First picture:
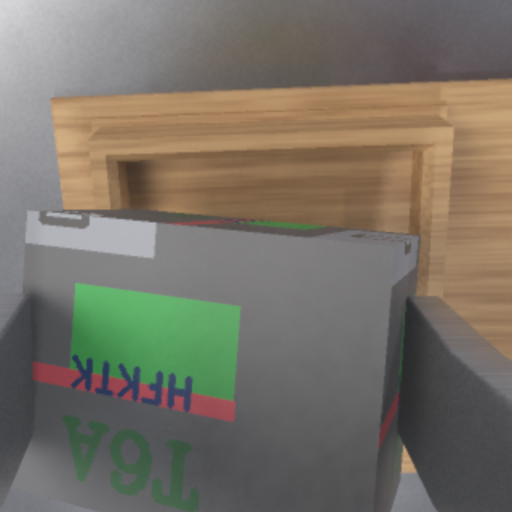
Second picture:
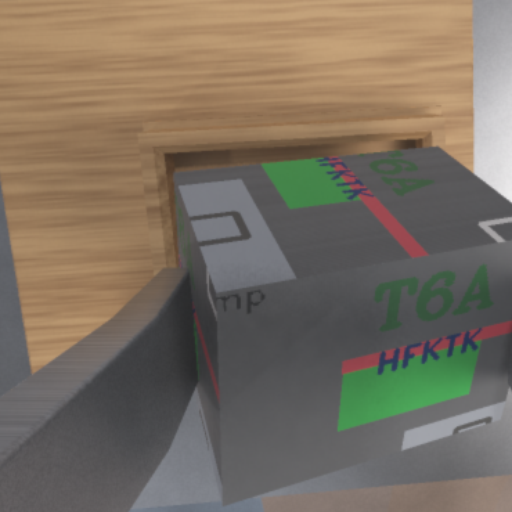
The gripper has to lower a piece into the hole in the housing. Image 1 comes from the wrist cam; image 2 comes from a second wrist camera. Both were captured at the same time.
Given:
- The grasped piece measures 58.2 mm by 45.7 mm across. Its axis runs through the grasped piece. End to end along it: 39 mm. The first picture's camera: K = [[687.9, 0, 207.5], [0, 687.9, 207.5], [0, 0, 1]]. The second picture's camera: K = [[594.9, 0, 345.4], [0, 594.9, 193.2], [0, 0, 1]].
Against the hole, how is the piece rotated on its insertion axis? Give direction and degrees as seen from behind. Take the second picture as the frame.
Clockwise 3°

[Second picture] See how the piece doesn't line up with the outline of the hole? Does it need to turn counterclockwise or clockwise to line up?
counterclockwise

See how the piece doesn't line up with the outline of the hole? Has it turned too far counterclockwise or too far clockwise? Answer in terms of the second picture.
clockwise

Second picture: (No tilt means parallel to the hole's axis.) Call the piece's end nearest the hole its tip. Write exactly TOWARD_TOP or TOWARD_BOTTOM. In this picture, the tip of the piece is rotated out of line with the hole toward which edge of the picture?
TOWARD_TOP

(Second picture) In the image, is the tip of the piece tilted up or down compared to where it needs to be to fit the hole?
up

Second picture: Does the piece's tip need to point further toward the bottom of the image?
Yes

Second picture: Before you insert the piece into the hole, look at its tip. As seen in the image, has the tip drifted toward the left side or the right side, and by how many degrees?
The left side, 19 degrees

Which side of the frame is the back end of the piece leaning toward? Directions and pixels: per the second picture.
Right

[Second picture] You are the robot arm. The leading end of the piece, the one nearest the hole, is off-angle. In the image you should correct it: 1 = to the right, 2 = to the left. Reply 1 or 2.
1

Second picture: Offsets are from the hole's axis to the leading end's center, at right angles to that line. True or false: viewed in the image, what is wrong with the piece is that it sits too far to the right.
True

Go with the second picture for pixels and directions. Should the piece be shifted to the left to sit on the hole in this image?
Yes

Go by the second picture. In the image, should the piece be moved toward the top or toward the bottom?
Bottom
